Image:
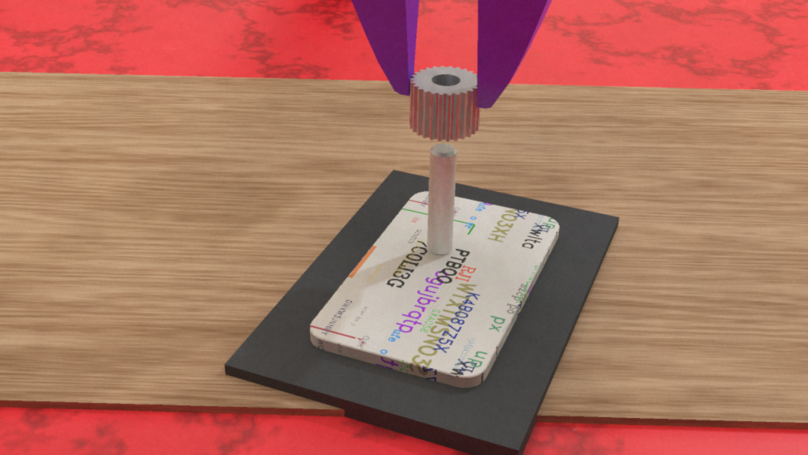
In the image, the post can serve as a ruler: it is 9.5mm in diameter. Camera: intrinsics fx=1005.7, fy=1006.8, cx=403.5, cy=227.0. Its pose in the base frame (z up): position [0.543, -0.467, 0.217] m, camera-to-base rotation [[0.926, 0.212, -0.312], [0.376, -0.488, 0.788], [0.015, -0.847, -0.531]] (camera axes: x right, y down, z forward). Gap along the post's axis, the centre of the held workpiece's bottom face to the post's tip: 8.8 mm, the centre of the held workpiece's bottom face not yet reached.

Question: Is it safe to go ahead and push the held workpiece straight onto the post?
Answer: Yes. It's lined up and straight, so slide it straight on.
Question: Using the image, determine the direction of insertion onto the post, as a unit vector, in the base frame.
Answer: [0.00, 0.00, -1.00]
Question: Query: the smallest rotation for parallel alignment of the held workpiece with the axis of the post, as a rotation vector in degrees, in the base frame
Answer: [0, 0, 0]
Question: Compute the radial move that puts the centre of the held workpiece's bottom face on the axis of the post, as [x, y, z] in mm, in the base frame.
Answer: [0.1, -0.1, 0.0]
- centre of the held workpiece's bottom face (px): [444, 125]
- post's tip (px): [443, 148]
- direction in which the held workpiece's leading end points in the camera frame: [-0.01, 0.85, 0.53]
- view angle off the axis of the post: 62°
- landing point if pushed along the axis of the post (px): [443, 148]
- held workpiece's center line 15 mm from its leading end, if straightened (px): [445, 85]
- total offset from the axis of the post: 0.1 mm
